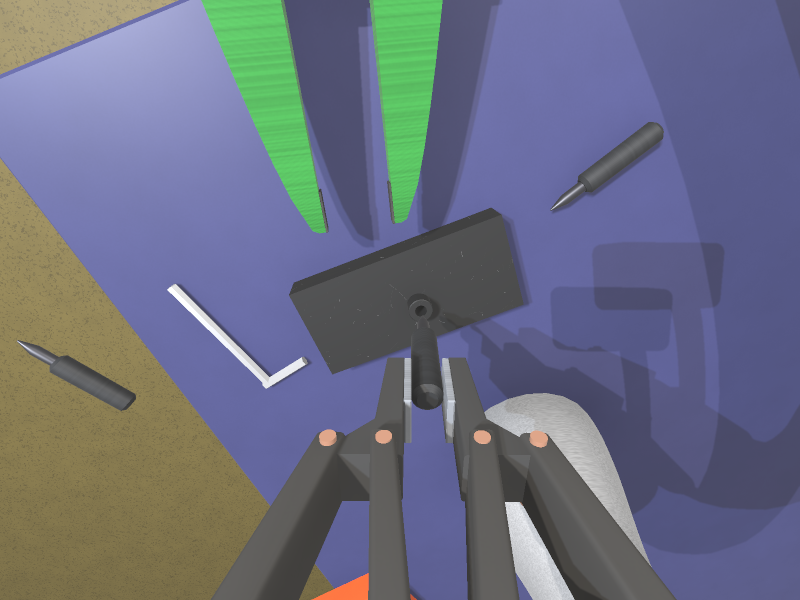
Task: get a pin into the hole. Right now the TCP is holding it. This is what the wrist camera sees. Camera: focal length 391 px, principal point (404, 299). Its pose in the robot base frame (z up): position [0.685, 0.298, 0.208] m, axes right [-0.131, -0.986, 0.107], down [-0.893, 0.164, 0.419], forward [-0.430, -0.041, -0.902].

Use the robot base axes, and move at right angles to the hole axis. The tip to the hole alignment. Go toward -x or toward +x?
-x

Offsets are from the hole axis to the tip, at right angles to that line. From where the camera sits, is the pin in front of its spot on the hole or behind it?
in front

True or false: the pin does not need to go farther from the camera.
False

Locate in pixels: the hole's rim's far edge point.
(422, 316)

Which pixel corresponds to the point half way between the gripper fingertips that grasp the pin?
(426, 377)

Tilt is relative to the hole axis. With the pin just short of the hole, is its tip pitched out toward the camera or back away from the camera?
Back away from the camera

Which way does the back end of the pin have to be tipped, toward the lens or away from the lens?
Away from the lens

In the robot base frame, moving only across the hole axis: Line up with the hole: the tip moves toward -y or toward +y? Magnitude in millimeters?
-y, 1 mm

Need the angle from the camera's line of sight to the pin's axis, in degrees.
27°

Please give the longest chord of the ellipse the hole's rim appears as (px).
12 px

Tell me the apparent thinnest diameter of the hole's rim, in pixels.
11 px

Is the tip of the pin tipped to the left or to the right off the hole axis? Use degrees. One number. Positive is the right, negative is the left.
7

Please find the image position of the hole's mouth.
(420, 311)

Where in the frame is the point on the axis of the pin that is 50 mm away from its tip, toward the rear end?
(426, 375)

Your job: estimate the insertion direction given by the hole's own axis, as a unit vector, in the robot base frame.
[0.00, 0.00, -1.00]

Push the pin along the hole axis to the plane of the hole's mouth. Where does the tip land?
(419, 306)

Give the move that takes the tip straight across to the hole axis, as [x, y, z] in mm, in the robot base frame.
[-3.0, -0.5, 0.0]

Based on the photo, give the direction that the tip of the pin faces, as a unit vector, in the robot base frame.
[-0.02, -0.12, -0.99]

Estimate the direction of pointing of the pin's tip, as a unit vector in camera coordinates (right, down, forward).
[0.01, -0.42, 0.91]

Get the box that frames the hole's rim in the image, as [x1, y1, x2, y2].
[415, 305, 426, 316]

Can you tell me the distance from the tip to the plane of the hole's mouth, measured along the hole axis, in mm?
11 mm
